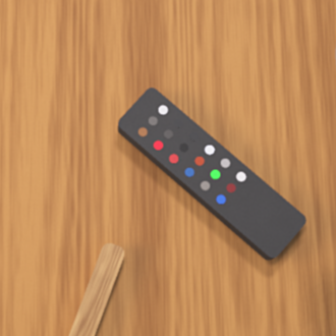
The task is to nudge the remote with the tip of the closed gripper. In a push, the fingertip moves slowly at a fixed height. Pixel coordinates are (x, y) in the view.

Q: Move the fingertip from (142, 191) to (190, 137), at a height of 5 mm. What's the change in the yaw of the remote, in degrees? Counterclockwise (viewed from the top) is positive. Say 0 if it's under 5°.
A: -30
